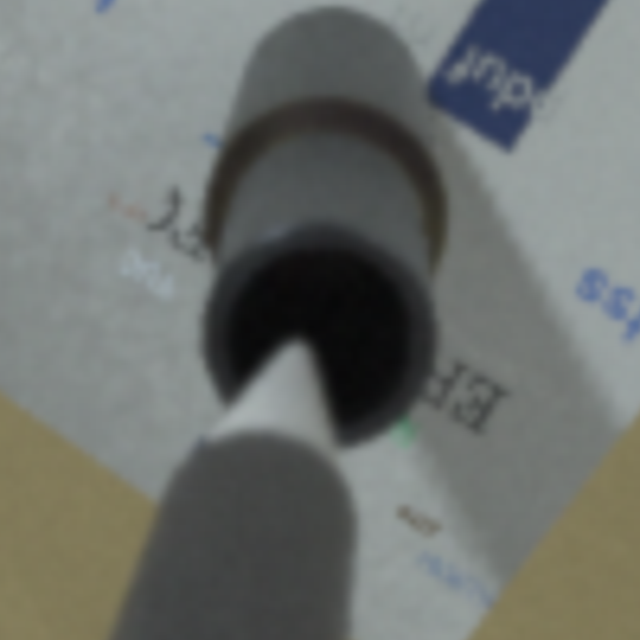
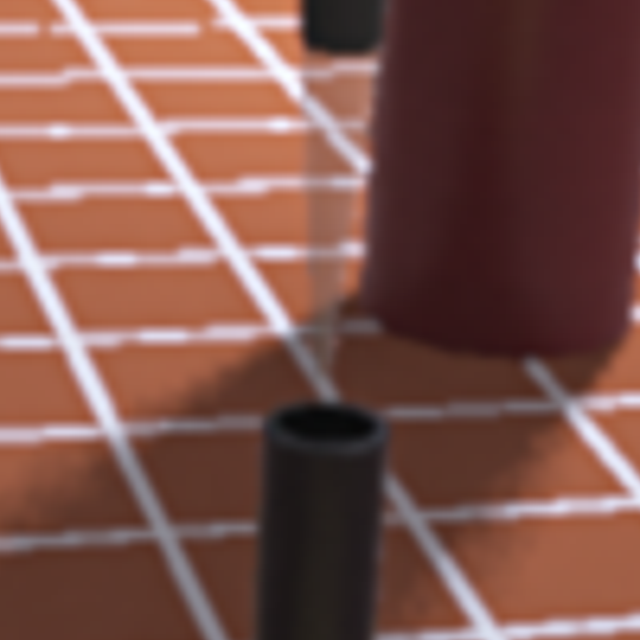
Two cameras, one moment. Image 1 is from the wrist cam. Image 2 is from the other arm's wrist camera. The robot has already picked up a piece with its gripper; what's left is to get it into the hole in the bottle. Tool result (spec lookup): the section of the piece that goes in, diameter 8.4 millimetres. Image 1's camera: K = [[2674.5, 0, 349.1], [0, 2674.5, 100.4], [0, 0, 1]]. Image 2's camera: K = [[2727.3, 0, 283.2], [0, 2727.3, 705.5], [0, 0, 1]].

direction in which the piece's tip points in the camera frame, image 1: [0.03, -0.11, 0.99]
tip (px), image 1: (295, 357)
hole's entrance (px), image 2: (327, 424)
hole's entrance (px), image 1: (319, 339)
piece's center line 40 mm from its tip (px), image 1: (254, 542)
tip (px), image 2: (320, 379)
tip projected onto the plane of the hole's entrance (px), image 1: (297, 339)
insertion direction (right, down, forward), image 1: [0.00, -0.13, 0.99]
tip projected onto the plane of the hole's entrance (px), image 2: (318, 420)
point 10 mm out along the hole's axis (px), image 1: (317, 377)

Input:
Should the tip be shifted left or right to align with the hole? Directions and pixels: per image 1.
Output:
right

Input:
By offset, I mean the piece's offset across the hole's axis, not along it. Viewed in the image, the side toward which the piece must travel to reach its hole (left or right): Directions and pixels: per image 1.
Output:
Right
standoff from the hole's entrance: 5 mm

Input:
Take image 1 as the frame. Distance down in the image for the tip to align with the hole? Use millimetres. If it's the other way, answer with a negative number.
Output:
0

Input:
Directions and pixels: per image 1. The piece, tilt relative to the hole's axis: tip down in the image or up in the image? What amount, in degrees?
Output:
down, 1°

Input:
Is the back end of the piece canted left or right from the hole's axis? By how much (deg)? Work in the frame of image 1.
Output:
left, 1°

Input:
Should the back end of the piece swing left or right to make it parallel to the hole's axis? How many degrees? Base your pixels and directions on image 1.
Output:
right, 1°
